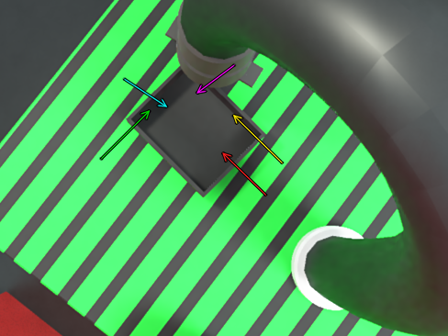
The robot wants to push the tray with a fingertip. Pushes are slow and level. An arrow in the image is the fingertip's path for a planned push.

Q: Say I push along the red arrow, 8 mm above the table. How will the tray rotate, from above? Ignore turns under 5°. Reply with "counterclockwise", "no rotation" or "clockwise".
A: no rotation
